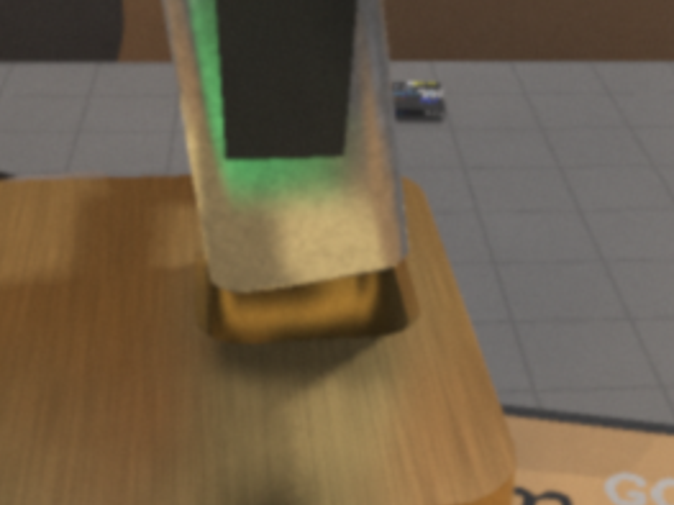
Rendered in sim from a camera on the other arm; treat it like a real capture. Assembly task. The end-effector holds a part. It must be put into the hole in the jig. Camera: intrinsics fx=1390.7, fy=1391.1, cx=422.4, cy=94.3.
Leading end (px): (305, 234)
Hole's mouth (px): (304, 282)
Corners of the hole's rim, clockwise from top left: (204, 240), (387, 232), (414, 328), (207, 339)
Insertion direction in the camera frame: [-0.04, 0.93, 0.37]
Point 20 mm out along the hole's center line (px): (304, 163)
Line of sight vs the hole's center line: 60 degrees
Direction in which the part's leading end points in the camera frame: [0.09, 0.91, 0.41]
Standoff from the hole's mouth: 0.8 cm
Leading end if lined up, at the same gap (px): (304, 234)
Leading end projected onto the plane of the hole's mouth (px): (305, 282)
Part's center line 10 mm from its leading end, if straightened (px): (306, 174)
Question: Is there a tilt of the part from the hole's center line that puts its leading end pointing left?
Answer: No
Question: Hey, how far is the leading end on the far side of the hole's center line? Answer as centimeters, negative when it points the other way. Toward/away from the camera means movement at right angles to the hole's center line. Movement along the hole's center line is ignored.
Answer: 0.0
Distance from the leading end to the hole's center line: 0.0 cm
